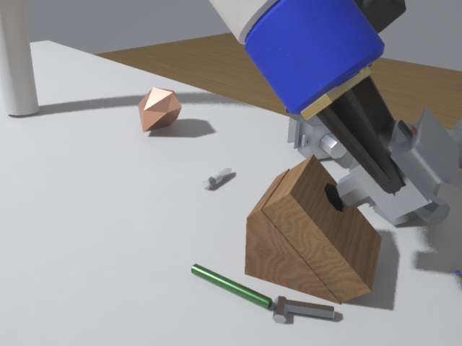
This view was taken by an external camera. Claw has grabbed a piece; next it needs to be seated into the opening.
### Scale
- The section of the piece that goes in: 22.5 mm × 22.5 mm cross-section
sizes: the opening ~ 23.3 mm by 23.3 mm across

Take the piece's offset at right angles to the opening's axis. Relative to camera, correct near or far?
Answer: Far
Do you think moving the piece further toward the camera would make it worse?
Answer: Yes
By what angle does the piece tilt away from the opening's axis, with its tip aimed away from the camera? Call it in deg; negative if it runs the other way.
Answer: 4
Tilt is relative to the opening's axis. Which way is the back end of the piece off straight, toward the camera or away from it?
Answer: Toward the camera, by 4°.
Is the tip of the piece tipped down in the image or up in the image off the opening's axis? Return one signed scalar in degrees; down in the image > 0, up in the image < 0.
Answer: -1
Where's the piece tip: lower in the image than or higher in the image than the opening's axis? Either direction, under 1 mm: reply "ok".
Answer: Lower
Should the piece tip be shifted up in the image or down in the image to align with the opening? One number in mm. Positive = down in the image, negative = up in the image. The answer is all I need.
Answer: -1.9
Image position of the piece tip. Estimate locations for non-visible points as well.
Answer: x=346, y=194
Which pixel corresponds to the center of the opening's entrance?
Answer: x=335, y=197
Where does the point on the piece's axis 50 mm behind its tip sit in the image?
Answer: x=406, y=162
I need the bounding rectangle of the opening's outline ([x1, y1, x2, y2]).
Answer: [325, 183, 345, 211]
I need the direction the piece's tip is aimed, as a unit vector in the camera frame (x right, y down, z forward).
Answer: [-0.61, 0.46, 0.65]
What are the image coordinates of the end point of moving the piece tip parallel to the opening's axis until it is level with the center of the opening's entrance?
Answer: x=333, y=201
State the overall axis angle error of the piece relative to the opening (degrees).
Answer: 4°
